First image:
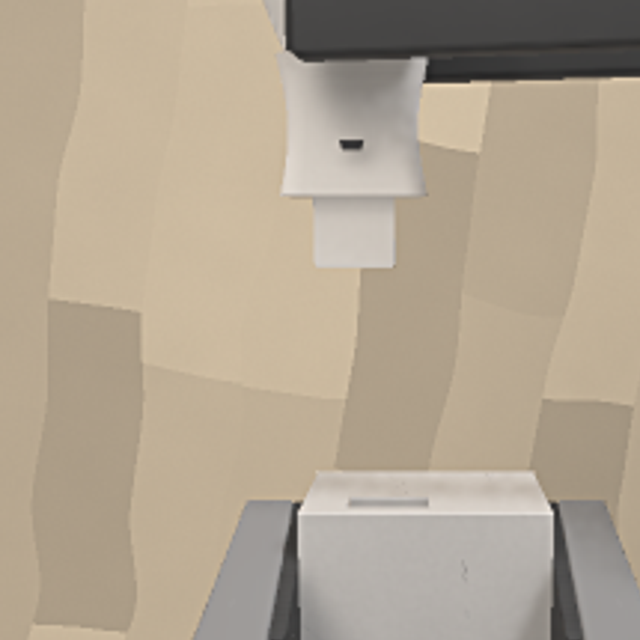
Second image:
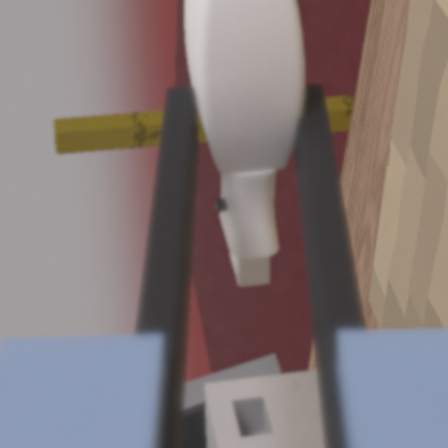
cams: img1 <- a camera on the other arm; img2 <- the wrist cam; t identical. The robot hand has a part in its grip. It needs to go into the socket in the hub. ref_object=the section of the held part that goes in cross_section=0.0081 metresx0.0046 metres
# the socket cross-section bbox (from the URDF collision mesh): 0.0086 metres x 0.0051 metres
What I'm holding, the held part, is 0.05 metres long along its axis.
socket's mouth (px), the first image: [388, 501]
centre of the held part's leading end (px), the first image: [355, 267]
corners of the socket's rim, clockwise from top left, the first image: [350, 497], [428, 497], [428, 506], [347, 506]
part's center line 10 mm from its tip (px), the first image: [354, 164]
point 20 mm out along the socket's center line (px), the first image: [386, 313]
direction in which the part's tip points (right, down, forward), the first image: [0.00, 0.95, 0.30]
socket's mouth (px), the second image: [252, 416]
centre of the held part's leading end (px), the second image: [249, 270]
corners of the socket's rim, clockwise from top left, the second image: [232, 400], [263, 396], [274, 432], [241, 436]
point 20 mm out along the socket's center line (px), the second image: [250, 309]
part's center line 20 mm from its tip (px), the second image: [245, 150]
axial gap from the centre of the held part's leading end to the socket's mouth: 25 mm
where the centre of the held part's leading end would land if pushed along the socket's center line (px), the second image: [252, 402]
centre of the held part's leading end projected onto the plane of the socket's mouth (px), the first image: [359, 501]

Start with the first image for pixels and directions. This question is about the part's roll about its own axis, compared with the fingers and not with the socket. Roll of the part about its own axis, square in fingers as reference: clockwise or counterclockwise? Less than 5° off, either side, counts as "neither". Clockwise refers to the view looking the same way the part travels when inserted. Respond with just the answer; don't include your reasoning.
counterclockwise

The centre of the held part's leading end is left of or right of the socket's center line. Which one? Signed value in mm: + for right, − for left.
-3

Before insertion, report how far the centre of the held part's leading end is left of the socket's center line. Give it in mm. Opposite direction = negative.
3

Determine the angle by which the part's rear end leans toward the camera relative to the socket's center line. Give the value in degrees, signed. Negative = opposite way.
1

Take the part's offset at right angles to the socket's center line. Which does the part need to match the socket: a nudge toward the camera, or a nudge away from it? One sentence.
It needs a nudge toward the camera.

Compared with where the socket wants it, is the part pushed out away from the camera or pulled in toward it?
Pushed out
